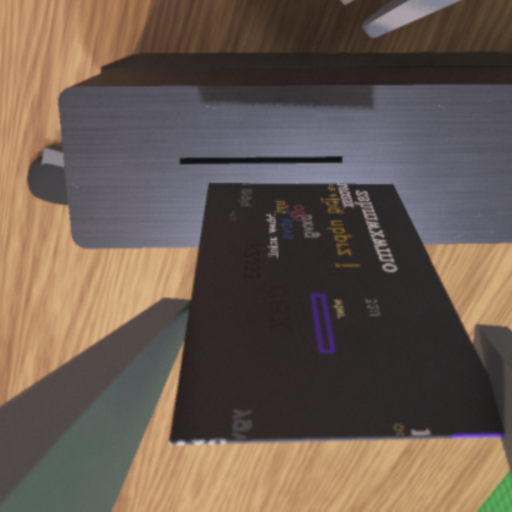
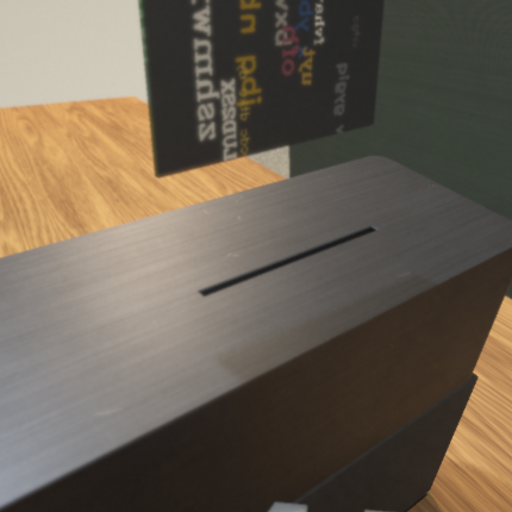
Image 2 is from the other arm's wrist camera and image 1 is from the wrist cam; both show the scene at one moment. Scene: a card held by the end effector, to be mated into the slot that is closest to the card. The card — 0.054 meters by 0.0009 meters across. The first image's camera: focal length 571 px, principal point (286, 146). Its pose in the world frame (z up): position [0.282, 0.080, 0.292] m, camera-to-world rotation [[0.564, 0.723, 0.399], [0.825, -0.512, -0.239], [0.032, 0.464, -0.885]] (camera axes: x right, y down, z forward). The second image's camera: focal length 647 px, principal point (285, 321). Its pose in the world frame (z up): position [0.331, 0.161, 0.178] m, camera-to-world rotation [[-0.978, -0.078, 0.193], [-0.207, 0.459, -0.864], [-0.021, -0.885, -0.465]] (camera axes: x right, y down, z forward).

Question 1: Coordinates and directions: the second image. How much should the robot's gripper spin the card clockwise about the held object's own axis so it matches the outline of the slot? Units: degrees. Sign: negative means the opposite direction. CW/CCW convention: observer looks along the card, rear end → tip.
-1.6
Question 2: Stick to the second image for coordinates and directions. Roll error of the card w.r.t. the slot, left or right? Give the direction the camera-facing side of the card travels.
Left
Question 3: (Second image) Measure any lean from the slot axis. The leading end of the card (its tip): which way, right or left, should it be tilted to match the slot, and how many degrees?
Left, 7.4°
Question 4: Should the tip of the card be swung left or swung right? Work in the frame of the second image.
It should be swung left.
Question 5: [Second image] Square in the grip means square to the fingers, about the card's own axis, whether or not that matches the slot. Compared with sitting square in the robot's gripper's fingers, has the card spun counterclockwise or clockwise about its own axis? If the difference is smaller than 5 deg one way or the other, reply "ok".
ok
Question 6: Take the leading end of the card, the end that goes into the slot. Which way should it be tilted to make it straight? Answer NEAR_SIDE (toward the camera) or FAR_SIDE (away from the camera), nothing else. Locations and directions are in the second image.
FAR_SIDE
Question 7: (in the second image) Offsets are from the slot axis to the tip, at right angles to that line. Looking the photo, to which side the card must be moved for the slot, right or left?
Right
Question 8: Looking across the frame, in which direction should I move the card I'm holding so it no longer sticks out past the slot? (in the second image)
To the right.
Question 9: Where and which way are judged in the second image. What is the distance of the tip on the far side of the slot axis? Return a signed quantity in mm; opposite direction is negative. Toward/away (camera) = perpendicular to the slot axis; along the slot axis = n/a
-9.3
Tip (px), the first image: (301, 184)
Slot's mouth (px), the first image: (261, 160)
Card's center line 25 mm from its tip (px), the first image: (309, 229)
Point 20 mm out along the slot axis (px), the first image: (260, 178)
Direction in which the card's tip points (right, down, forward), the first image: [-0.05, -0.40, 0.92]
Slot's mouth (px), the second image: (297, 256)
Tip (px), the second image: (277, 148)
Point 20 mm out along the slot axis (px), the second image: (311, 177)
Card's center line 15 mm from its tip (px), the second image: (278, 65)
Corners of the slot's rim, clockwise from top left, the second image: (200, 290), (370, 226), (376, 229), (205, 295)
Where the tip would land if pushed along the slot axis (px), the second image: (260, 273)
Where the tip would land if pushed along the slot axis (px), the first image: (296, 157)
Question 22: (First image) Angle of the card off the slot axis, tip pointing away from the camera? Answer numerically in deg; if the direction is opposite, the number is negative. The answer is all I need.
-9.0
